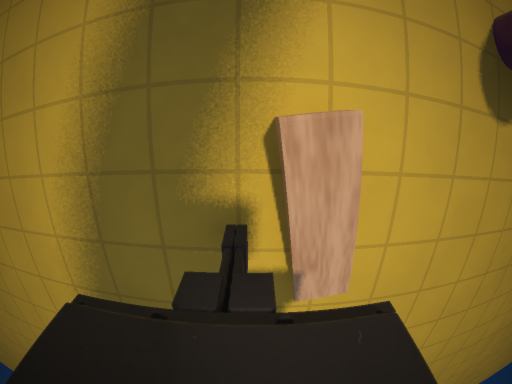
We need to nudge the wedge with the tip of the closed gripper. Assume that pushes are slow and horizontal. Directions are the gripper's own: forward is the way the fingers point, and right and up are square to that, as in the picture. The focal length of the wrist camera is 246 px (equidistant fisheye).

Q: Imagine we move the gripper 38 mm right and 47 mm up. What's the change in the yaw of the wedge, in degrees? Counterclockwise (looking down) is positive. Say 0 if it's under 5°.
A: -18

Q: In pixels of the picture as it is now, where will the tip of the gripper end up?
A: (315, 151)

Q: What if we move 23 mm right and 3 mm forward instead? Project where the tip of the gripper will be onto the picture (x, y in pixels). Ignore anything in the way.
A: (281, 239)
